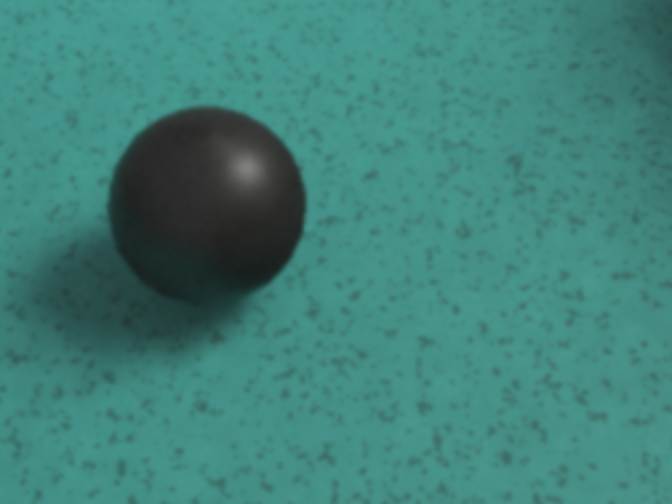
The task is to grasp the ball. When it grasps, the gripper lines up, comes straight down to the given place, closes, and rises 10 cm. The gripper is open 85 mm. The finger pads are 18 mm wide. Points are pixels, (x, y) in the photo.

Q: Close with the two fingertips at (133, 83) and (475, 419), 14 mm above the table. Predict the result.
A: It's held firmly, and lifts cleanly.
